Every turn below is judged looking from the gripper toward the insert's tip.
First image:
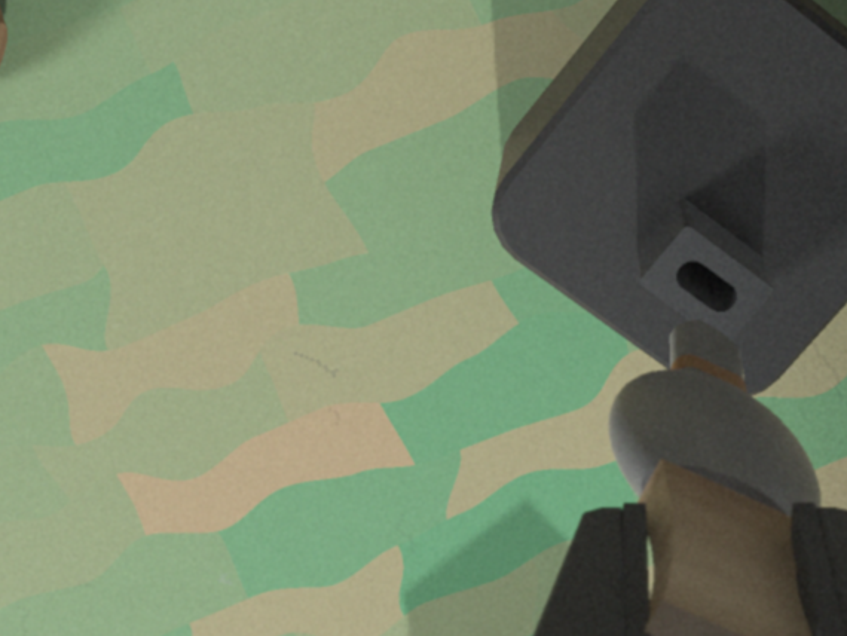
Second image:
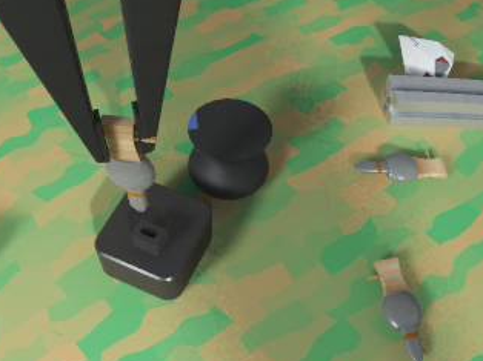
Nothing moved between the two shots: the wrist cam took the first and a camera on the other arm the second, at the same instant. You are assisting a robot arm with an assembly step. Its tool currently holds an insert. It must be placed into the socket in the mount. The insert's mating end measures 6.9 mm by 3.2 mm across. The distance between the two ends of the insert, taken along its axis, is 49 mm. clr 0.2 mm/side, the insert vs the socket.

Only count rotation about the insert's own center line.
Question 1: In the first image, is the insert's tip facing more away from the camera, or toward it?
Away
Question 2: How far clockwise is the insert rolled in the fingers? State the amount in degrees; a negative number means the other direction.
26
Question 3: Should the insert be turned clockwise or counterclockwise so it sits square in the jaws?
Counterclockwise
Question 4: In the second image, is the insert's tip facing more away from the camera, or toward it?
Away
